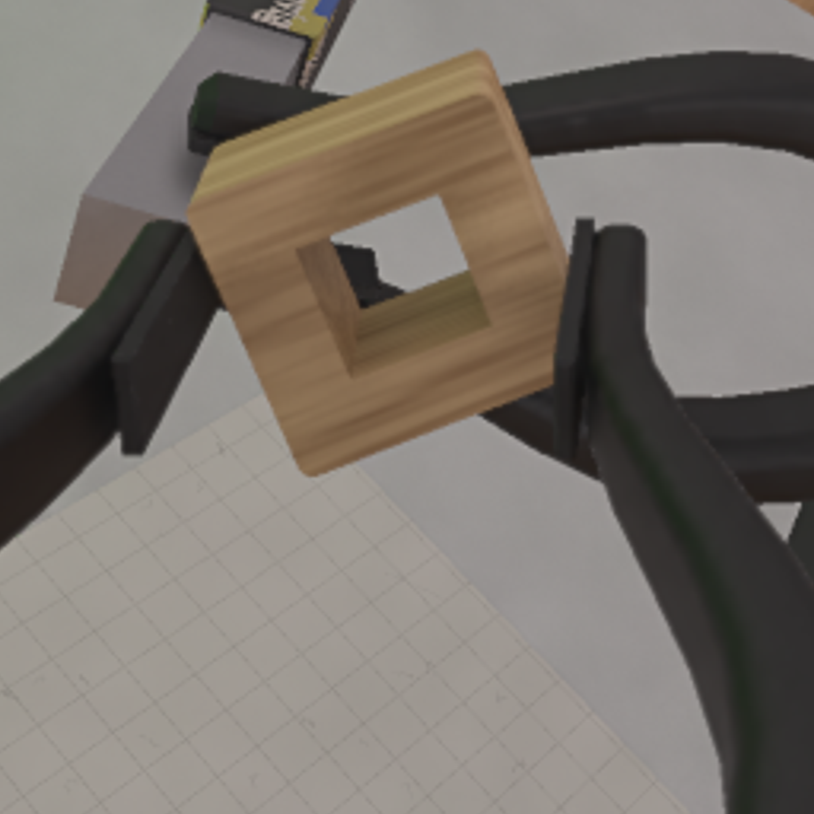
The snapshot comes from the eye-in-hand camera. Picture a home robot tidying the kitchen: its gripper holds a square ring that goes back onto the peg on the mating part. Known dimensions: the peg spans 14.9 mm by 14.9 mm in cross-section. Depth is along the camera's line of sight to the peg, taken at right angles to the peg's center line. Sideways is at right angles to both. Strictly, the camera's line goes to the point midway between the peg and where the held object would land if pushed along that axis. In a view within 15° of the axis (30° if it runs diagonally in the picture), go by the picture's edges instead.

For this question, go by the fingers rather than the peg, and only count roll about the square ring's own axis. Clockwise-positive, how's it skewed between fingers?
-20°
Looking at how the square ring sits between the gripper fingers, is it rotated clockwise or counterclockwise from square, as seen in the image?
Counterclockwise
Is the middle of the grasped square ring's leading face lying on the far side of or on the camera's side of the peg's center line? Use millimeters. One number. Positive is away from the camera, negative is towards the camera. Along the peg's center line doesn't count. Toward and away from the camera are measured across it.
-21.2
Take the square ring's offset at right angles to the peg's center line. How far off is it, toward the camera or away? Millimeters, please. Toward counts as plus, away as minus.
+21.2 mm
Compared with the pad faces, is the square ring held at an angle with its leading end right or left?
left
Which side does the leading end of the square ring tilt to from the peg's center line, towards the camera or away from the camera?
away
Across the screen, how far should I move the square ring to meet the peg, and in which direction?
27.1 mm to the left
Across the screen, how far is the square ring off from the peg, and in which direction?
27.1 mm to the right
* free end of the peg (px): (128, 265)
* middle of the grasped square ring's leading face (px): (400, 225)
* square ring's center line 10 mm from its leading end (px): (397, 255)
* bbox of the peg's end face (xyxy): [52, 193, 205, 334]
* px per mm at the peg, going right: 8.5
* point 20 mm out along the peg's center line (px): (78, 347)
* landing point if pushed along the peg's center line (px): (406, 207)
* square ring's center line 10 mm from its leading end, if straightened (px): (388, 264)
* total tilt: 8°
